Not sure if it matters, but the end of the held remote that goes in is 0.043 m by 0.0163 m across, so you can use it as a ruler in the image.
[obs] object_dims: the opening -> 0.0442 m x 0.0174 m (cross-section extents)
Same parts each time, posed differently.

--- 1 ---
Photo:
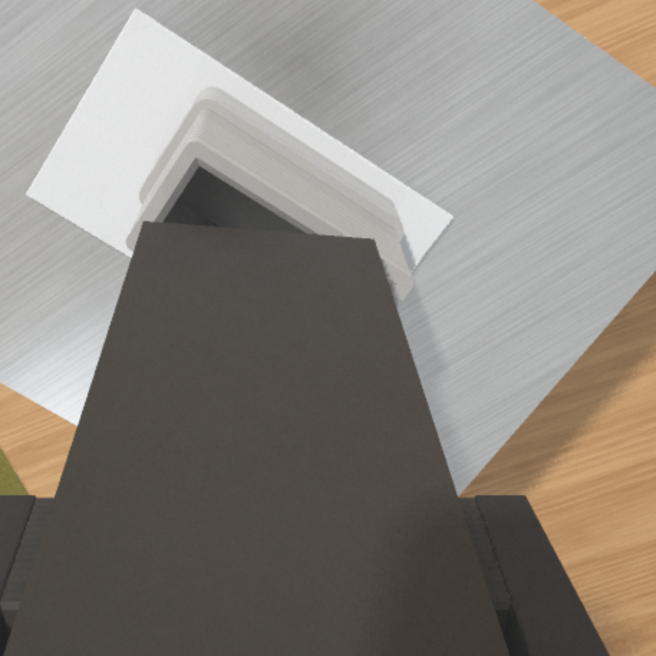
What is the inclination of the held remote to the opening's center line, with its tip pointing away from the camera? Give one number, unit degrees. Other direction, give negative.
-2
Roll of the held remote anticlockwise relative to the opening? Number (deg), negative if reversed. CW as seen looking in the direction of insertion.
+28
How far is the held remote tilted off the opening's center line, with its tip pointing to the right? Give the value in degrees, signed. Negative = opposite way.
-2
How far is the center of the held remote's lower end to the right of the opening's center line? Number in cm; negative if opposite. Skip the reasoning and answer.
-0.28
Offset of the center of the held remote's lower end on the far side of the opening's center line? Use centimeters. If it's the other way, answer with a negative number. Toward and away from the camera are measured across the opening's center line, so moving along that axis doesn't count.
-0.16
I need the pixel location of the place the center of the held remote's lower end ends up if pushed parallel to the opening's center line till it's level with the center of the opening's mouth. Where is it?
[256, 255]

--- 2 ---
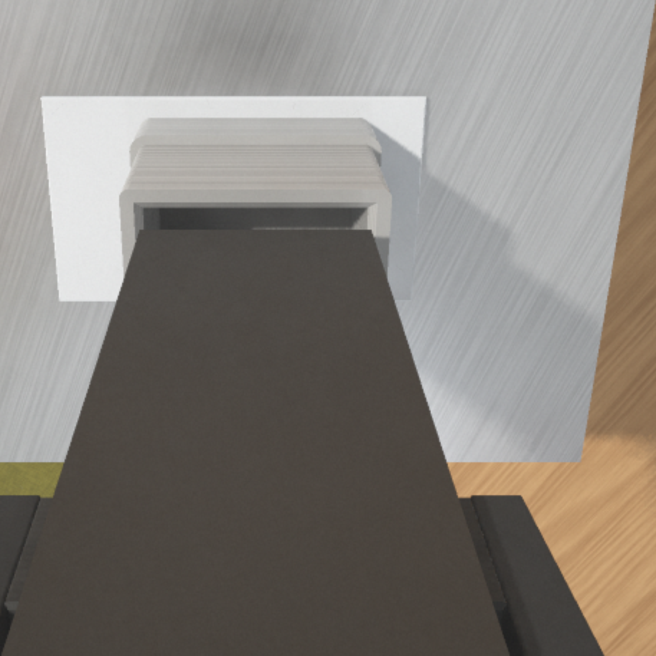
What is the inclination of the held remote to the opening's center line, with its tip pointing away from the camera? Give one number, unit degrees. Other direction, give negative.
0
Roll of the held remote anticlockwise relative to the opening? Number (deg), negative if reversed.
0
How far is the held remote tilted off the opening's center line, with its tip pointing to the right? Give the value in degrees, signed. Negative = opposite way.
0
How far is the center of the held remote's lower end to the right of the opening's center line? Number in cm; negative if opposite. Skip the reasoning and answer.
0.00
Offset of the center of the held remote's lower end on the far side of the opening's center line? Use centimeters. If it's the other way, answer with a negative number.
0.00
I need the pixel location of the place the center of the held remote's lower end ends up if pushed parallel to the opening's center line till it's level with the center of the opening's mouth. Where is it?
[255, 251]

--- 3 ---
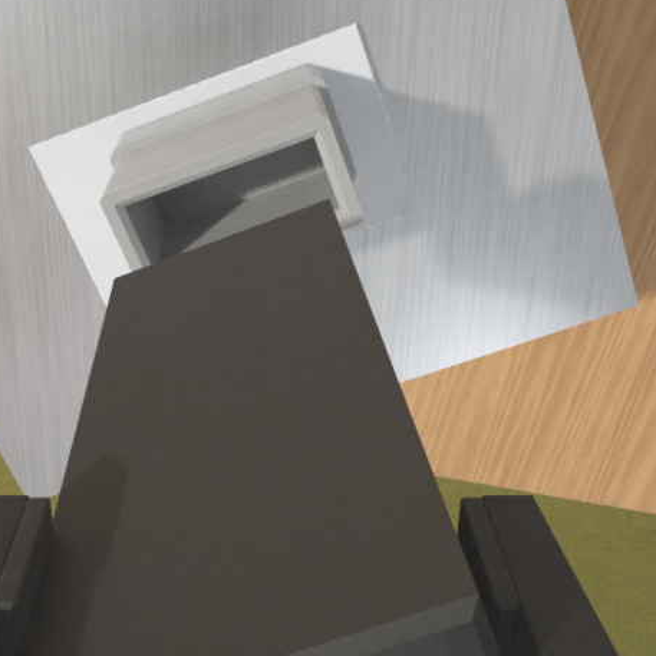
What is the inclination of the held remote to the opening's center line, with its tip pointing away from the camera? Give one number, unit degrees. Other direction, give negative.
+1
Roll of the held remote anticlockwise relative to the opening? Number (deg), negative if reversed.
0
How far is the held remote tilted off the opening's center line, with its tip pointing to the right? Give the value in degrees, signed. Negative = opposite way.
-2
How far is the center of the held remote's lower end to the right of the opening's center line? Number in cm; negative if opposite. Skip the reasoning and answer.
+0.12
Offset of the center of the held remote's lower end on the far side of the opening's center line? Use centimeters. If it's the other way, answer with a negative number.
+0.26
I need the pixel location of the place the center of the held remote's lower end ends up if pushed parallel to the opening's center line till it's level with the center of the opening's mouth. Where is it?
[237, 221]

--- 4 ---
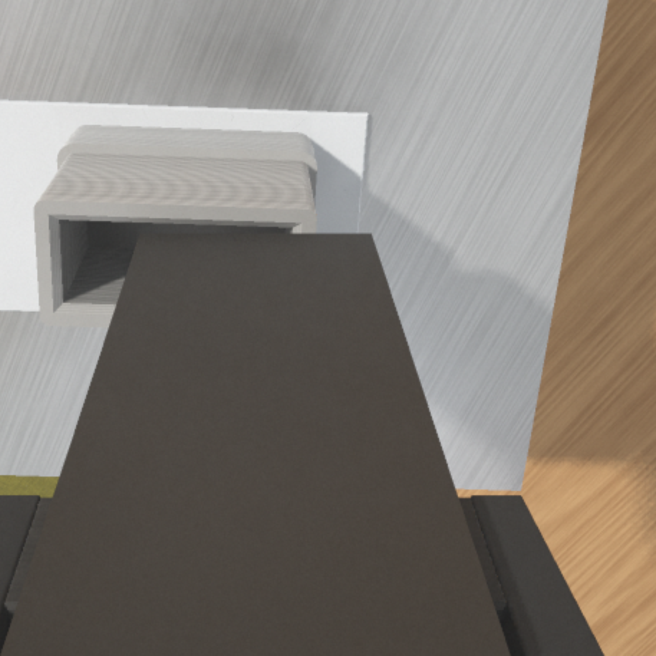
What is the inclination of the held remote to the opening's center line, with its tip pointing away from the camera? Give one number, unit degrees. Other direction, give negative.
0
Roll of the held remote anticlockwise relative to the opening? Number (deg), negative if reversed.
+2
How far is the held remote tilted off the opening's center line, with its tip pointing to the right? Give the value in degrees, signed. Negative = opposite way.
0
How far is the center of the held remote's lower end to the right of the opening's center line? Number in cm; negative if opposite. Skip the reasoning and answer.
+1.53
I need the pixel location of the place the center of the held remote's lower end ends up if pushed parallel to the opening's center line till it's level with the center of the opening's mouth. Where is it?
[255, 269]

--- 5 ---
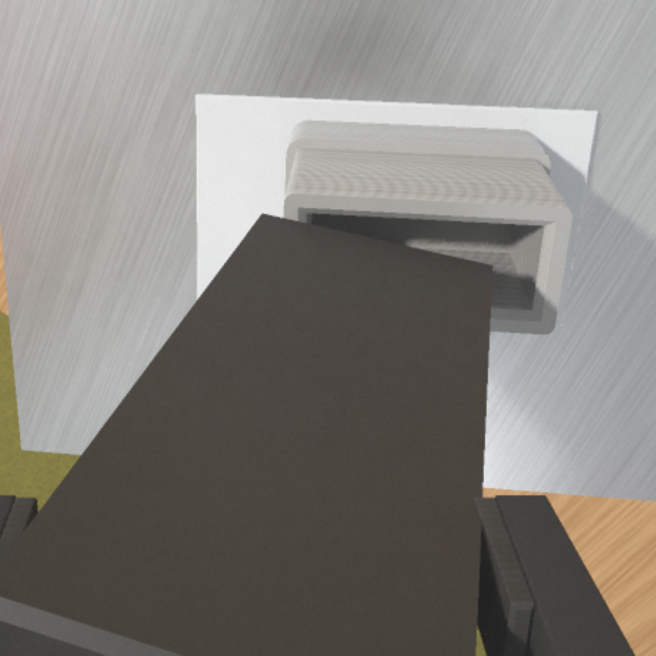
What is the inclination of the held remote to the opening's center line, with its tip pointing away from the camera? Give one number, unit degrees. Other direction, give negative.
+1
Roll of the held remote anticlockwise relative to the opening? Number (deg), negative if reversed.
-7
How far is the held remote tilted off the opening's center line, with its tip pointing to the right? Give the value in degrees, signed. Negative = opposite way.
+8
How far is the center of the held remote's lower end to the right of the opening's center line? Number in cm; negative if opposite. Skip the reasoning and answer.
-1.01
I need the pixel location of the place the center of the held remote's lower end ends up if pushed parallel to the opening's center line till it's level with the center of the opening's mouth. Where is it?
[367, 268]

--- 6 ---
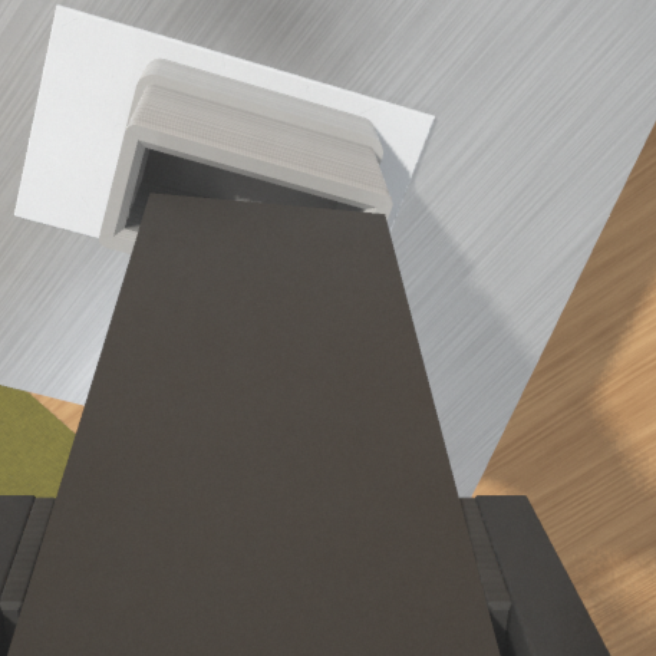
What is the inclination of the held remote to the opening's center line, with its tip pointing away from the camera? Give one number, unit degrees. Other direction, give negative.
-3
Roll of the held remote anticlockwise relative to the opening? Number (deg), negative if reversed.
+11
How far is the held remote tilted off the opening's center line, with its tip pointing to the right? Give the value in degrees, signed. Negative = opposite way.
+1
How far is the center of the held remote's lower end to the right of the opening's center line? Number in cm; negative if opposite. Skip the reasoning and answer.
+0.38
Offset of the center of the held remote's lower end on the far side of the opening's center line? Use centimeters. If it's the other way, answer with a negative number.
+0.07
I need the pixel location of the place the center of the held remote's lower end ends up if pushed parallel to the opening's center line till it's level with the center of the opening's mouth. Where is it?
[263, 226]

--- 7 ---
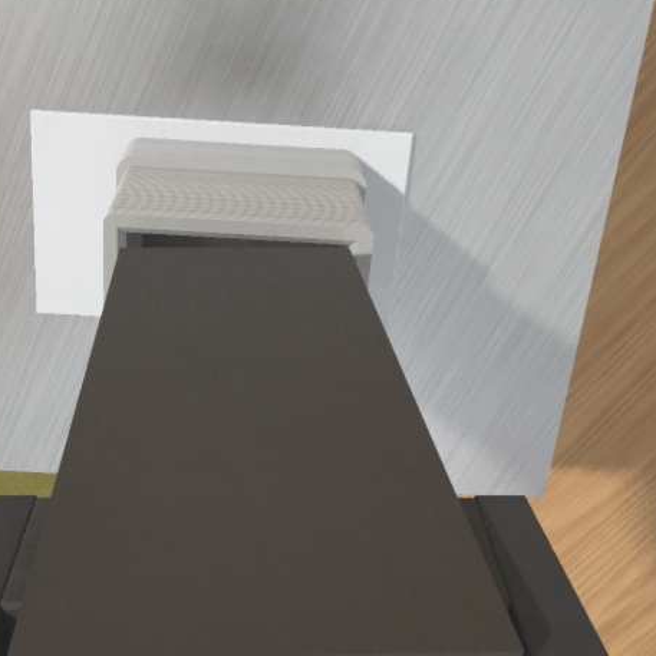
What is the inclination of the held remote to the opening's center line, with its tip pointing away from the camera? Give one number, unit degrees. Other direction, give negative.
+3
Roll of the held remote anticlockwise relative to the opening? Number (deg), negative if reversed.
+2
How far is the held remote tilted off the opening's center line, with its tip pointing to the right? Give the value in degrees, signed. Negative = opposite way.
-3
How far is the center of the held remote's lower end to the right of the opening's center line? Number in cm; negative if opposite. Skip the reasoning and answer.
-0.02
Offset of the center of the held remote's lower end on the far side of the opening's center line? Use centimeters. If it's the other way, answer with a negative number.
-0.24
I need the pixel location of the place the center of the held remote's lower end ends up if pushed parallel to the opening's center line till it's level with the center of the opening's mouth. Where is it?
[235, 271]

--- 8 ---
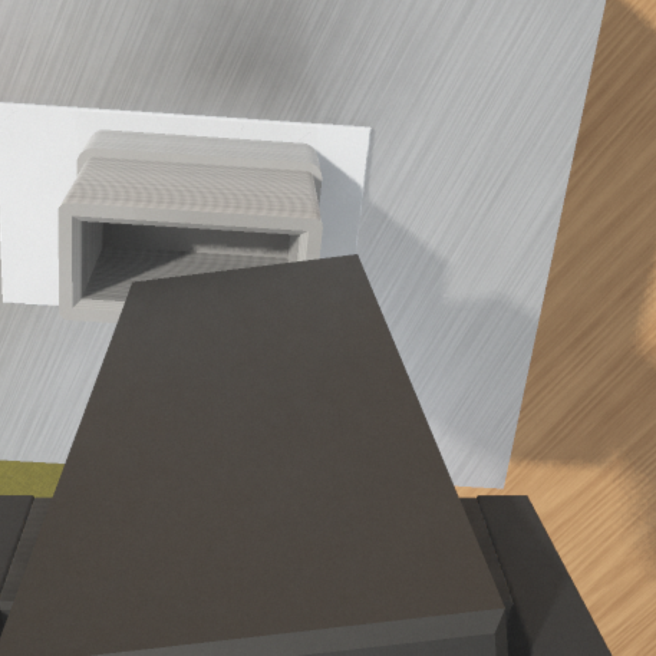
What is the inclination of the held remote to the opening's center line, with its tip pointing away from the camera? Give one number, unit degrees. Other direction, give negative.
+6
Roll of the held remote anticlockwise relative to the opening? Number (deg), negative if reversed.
+11
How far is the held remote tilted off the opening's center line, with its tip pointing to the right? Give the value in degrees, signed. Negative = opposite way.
0
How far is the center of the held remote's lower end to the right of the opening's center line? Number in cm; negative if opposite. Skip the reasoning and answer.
+1.28
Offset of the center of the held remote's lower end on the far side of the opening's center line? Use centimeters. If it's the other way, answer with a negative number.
+0.11
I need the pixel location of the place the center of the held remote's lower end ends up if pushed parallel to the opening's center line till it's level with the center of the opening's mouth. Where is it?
[250, 281]
